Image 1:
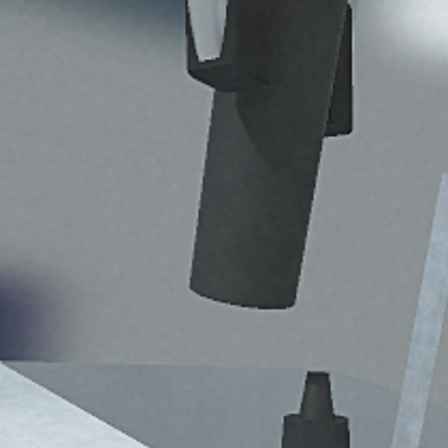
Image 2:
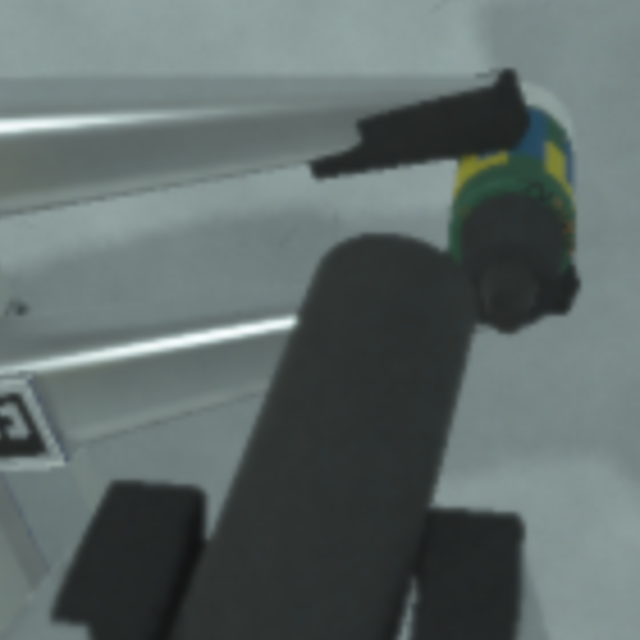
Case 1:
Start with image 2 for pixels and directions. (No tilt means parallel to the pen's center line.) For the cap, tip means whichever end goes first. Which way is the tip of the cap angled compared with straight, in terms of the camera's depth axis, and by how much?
Toward the camera, 13°

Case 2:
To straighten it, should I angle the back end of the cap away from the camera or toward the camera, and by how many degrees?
Toward the camera, 13 degrees

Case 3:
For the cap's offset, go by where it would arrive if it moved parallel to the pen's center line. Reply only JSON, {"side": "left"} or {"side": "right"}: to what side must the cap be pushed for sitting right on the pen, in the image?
{"side": "right"}

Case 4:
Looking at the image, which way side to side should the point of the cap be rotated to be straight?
Left

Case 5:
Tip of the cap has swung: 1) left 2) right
2

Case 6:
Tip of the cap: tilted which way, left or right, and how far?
5° to the right

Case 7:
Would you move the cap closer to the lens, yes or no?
No
